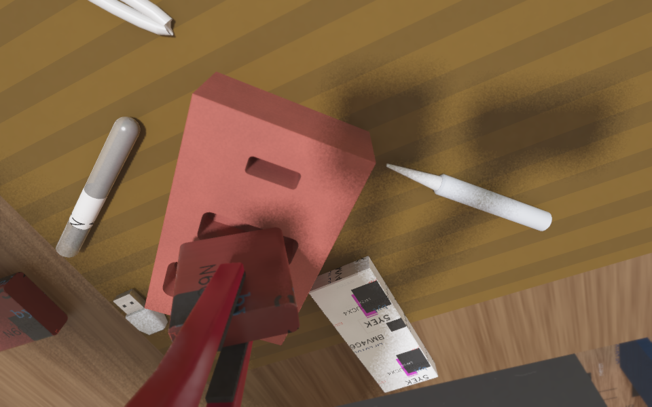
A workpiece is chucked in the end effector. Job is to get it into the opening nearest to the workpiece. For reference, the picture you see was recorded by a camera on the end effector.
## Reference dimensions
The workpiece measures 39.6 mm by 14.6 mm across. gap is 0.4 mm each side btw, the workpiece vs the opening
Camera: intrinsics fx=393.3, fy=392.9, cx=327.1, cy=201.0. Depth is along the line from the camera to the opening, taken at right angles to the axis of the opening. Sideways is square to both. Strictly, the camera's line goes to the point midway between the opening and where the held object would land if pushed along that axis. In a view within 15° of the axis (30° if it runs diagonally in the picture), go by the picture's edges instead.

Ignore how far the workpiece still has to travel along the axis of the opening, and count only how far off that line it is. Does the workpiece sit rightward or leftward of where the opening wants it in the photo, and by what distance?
Leftward, 4.3 mm
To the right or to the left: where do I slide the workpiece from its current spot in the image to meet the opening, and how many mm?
To the right, 4.3 mm
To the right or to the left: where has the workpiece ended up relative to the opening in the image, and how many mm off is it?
To the left, 4.3 mm
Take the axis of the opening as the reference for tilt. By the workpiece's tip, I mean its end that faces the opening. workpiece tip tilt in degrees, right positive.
-13
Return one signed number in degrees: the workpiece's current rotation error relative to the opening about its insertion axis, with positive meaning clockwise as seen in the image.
-25
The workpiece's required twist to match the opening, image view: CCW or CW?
CW
